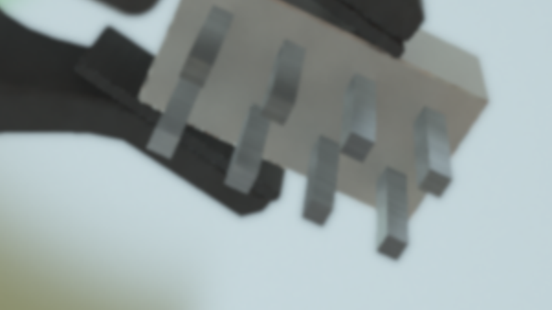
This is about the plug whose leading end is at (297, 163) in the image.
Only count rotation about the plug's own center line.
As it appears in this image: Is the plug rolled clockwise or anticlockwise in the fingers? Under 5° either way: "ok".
anticlockwise
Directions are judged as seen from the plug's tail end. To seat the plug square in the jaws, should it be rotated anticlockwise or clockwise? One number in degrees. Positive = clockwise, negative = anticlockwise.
-10
